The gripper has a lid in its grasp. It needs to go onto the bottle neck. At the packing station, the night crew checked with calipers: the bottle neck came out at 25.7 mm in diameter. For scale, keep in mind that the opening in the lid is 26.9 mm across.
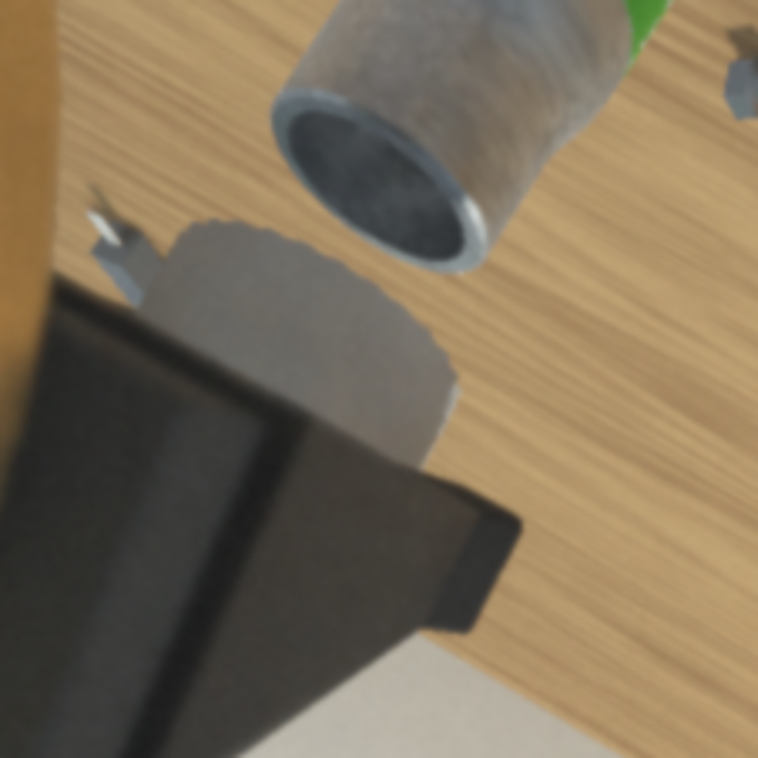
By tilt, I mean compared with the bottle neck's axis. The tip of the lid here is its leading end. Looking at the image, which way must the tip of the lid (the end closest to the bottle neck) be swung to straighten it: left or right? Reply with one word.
right
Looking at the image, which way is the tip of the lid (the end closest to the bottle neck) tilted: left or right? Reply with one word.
left
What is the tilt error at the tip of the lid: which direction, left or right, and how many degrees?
Left, 4°
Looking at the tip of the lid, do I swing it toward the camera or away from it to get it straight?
Toward
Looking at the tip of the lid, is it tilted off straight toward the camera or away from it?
Away
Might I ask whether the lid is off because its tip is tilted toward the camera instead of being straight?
No
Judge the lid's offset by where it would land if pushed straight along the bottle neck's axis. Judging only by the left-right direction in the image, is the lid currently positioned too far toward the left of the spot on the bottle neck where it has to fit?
No
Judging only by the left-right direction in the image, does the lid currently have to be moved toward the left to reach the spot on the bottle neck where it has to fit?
Yes
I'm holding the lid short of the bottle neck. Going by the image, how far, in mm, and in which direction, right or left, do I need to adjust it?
2 mm, left
